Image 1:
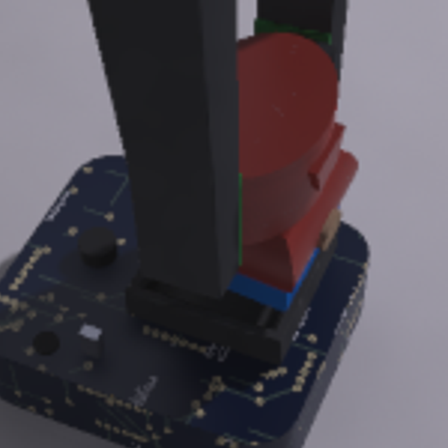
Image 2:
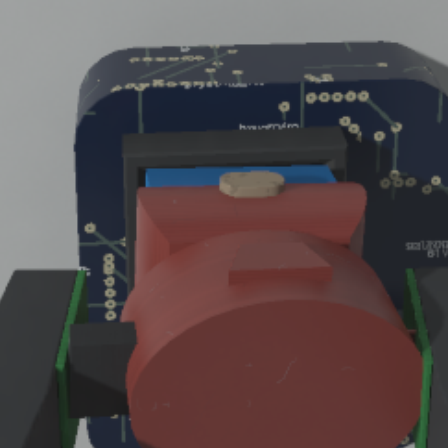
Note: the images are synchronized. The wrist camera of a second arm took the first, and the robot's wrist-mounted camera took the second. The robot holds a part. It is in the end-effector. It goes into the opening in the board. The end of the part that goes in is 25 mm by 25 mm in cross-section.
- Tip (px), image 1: (252, 241)

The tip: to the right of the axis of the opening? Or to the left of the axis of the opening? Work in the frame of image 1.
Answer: Right

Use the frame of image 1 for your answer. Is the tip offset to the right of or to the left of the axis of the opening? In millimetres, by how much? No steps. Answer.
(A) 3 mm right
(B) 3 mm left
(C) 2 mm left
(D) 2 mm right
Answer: A
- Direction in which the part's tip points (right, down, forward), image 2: [-0.22, -0.29, 0.93]

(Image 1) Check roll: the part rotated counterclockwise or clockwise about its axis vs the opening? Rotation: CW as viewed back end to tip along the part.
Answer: Clockwise

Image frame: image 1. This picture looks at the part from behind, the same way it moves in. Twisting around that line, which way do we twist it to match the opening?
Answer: Counterclockwise.
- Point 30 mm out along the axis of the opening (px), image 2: (257, 370)
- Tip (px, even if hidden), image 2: (232, 246)
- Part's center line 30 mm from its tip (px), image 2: (269, 358)

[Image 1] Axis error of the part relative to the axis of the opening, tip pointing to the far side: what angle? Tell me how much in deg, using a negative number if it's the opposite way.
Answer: +4

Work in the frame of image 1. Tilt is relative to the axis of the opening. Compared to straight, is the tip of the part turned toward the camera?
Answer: No

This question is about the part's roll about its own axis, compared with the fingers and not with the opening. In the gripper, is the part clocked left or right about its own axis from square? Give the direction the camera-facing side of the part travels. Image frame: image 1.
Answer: Left
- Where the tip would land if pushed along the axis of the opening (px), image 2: (230, 230)

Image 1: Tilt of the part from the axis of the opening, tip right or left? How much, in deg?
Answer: Left, 1°

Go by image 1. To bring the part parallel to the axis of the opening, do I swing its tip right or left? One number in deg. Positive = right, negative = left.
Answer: +1
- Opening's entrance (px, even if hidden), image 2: (236, 250)
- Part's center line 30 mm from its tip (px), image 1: (257, 136)

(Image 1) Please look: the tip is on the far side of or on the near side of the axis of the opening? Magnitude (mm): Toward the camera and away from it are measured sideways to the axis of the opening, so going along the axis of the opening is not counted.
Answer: 0 mm
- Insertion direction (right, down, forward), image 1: [0.01, 0.65, 0.76]
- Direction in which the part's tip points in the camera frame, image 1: [-0.01, 0.59, 0.81]
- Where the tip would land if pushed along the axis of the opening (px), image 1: (252, 257)
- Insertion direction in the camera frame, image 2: [-0.15, -0.34, 0.93]
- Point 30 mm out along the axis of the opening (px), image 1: (233, 145)
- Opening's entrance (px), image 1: (234, 255)
